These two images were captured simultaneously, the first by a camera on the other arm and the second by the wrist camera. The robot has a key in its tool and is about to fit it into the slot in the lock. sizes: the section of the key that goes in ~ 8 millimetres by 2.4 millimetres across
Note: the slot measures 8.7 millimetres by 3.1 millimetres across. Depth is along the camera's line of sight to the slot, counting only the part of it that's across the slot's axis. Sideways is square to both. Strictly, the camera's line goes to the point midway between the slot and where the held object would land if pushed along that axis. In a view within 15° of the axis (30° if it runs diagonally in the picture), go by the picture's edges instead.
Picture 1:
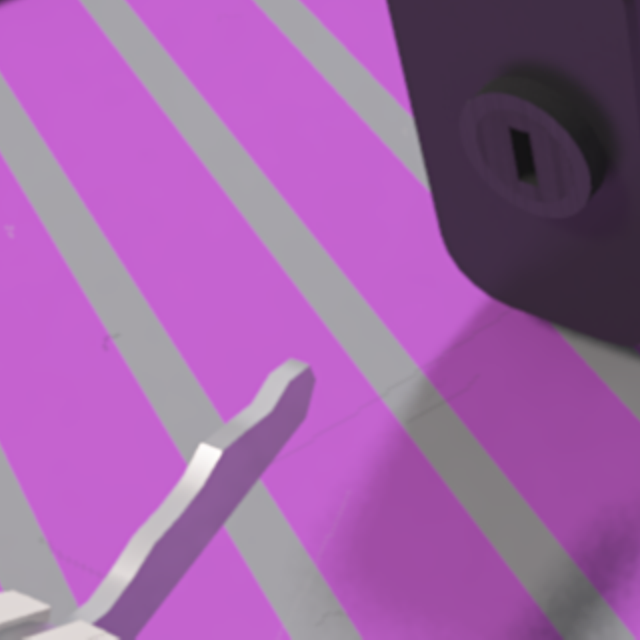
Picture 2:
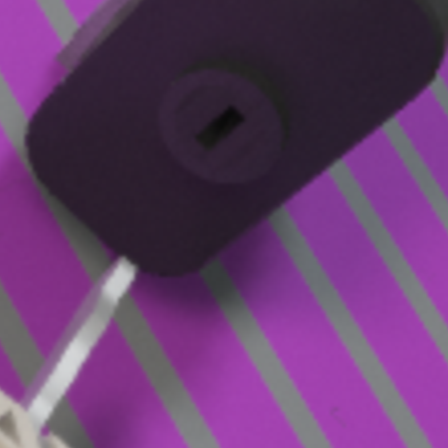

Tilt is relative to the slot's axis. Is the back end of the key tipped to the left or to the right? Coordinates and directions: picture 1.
right

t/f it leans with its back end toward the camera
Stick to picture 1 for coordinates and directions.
false

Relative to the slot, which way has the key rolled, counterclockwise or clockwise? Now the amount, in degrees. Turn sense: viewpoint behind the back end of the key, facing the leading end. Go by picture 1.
0°

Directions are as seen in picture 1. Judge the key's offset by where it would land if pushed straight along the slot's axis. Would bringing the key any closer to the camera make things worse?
Yes

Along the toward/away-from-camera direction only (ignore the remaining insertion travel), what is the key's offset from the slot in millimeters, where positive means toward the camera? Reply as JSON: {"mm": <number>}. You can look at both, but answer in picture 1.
{"mm": 0.8}
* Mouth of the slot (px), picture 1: [523, 156]
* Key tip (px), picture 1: [303, 368]
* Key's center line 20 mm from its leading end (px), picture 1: [178, 525]
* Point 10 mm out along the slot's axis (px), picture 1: [476, 207]
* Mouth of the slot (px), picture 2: [219, 128]
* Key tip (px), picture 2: [124, 266]
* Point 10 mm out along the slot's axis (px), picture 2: [197, 162]
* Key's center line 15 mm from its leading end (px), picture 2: [78, 341]
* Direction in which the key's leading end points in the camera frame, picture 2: [0.43, -0.65, 0.63]
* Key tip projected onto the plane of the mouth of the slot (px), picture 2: [223, 118]
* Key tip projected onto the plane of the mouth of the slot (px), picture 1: [516, 144]
